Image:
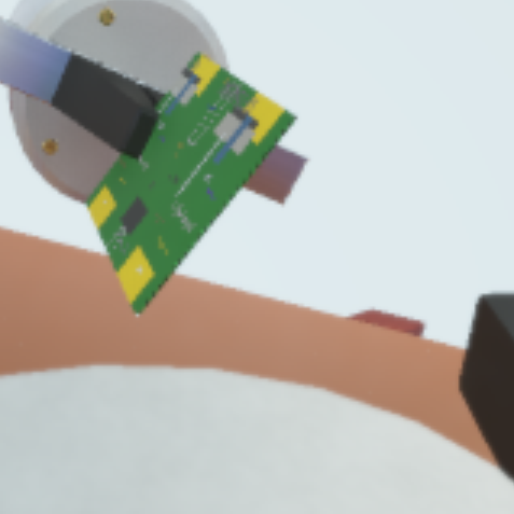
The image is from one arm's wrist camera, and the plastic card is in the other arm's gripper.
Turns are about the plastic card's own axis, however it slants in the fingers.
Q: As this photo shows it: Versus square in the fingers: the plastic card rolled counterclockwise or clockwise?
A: Clockwise
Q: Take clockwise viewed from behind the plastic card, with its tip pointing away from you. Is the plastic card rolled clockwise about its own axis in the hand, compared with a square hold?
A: No
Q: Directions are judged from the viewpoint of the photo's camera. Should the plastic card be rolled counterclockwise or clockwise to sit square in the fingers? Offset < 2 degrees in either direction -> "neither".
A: Counterclockwise
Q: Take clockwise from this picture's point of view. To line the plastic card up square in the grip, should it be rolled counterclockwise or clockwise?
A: Counterclockwise
